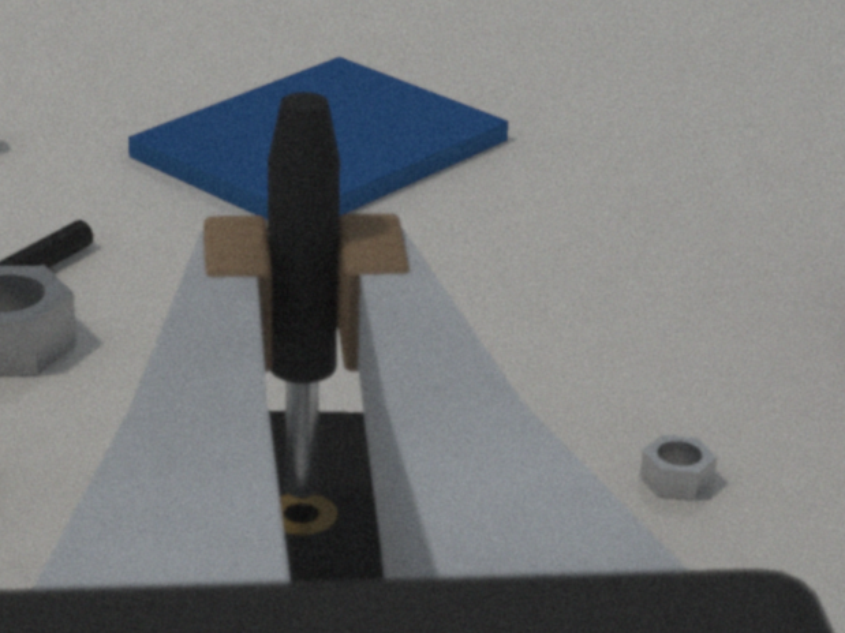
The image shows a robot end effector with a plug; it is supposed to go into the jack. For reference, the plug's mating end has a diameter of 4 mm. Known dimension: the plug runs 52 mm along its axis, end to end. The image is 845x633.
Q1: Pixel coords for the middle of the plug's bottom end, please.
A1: (301, 492)

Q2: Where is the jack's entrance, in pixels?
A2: (301, 513)

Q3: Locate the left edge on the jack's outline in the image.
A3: (283, 513)

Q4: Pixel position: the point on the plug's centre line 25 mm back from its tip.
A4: (302, 314)

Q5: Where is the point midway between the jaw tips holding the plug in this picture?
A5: (301, 263)

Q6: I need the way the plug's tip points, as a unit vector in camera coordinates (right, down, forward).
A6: [-0.02, 0.87, 0.50]

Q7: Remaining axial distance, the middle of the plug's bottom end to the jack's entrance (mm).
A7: 3.2 mm

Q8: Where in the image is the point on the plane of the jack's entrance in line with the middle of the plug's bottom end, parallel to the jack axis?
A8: (301, 514)

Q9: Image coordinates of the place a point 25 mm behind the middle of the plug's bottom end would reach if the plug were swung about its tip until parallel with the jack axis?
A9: (303, 313)
